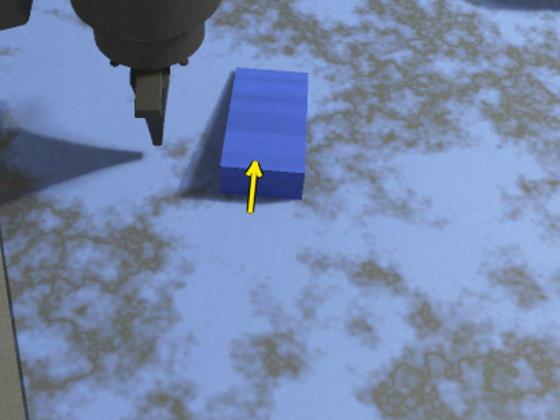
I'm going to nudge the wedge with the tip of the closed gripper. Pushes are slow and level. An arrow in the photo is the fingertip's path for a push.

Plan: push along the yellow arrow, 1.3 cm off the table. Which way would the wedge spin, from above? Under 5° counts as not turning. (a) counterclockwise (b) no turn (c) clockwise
b
